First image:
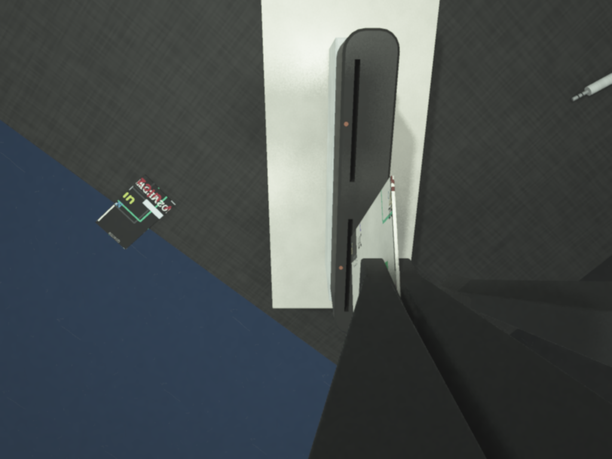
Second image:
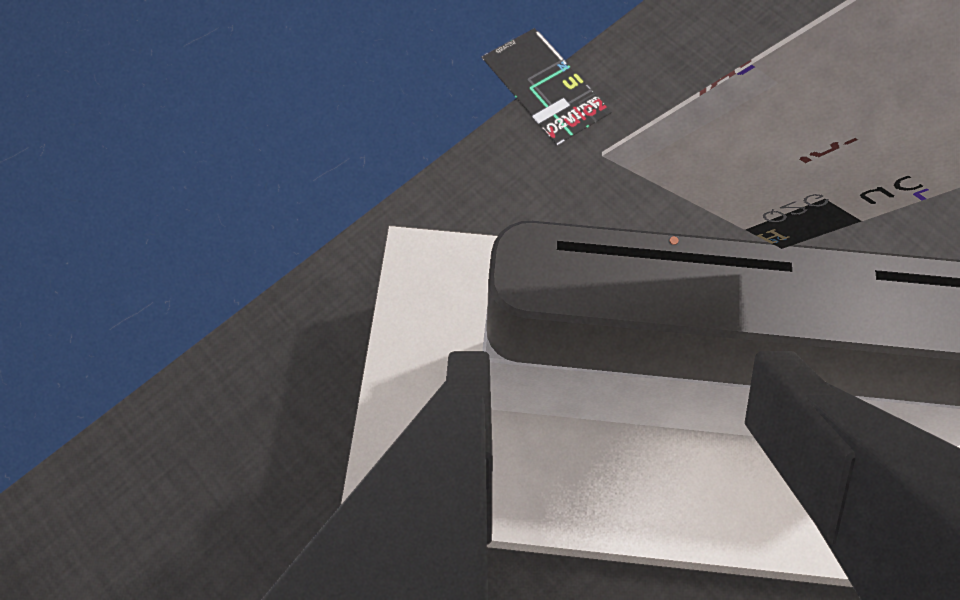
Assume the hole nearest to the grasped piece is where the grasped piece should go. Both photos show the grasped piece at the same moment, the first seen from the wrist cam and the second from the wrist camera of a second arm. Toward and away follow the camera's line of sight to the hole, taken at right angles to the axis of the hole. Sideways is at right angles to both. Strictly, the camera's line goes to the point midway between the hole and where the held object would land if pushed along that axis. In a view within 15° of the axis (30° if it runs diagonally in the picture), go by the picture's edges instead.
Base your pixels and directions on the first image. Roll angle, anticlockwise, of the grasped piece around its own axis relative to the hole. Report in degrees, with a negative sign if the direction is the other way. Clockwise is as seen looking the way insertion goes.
0.0
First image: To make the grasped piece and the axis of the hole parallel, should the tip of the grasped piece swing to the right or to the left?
right
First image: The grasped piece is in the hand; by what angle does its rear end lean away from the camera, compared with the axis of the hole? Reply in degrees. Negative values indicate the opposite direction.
-32.2
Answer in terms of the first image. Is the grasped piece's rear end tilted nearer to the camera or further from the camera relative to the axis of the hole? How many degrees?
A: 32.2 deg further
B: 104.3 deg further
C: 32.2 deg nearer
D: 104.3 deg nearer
C
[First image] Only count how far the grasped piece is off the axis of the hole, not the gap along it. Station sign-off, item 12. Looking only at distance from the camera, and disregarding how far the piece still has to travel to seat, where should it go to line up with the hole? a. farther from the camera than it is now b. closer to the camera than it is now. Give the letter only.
b
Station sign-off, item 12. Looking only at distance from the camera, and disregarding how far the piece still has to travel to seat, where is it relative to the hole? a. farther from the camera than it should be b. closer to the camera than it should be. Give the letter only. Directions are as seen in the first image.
a
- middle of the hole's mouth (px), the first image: [348, 267]
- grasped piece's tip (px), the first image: [353, 291]
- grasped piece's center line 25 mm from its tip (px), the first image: [361, 288]
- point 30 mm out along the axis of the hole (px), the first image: [355, 296]
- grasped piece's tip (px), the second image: [699, 205]
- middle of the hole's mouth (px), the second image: [673, 256]
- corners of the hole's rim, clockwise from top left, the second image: [557, 240], [791, 262], [792, 272], [556, 250]
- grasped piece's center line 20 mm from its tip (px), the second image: [789, 165]
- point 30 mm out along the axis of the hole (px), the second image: [715, 189]
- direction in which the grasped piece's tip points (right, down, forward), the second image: [-0.55, 0.25, 0.80]
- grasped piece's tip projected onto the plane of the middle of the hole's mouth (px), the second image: [668, 255]
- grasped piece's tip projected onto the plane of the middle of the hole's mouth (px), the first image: [348, 269]
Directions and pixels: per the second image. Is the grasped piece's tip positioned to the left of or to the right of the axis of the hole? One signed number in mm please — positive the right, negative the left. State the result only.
-1
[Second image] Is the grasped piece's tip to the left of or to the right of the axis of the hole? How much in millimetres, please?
1 mm left
